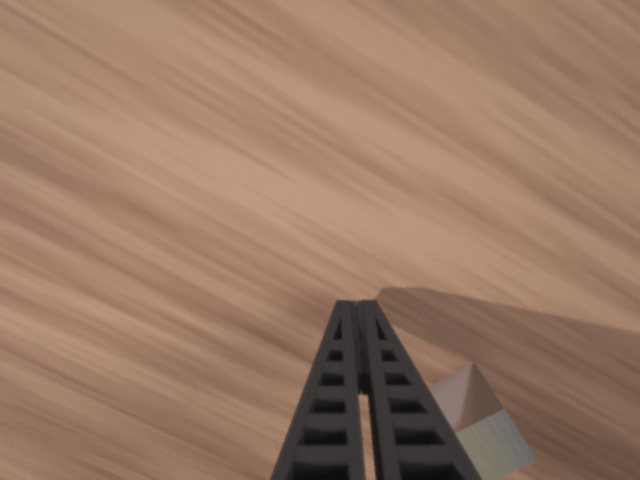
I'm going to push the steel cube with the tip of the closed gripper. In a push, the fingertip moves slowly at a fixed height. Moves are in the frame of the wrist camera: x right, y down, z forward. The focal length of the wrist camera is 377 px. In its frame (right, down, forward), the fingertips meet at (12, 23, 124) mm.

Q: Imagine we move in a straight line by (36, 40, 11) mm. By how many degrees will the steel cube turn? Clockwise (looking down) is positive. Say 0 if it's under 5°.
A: -43

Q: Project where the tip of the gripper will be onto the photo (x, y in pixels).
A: (451, 416)

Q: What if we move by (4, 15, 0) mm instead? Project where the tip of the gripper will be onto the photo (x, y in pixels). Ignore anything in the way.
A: (368, 355)

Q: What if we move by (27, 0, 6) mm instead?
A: (432, 307)

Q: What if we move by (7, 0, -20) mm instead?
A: (388, 324)

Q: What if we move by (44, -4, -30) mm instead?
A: (543, 319)
